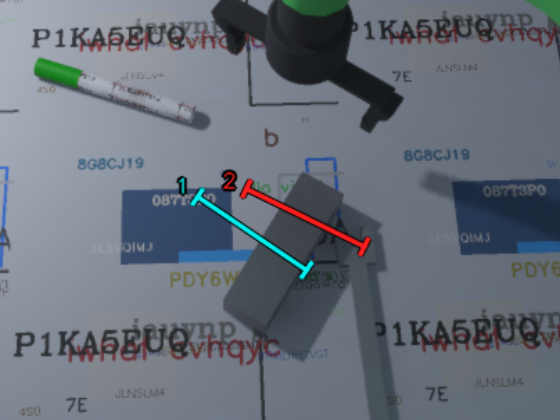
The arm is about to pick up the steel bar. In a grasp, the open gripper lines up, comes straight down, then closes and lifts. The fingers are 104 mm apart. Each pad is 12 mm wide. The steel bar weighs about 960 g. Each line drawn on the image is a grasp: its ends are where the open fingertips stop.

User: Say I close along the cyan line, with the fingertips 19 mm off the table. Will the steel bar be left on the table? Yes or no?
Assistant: No
